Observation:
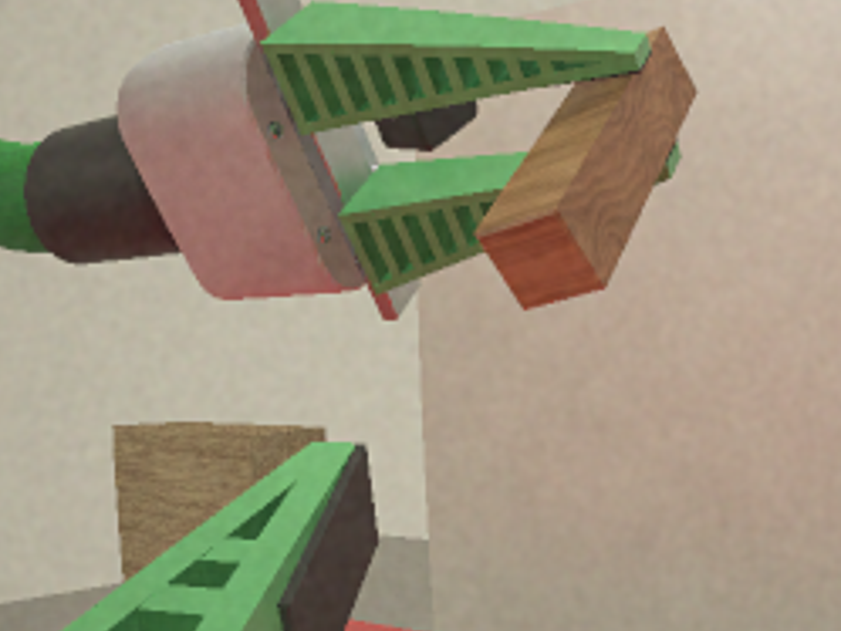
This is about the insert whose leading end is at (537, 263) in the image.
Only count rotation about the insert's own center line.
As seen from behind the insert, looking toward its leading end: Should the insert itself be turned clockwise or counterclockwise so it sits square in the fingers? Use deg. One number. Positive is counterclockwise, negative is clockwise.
12

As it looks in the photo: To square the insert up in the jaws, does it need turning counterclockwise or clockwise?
clockwise

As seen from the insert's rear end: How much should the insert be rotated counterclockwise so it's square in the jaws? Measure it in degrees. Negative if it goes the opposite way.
12
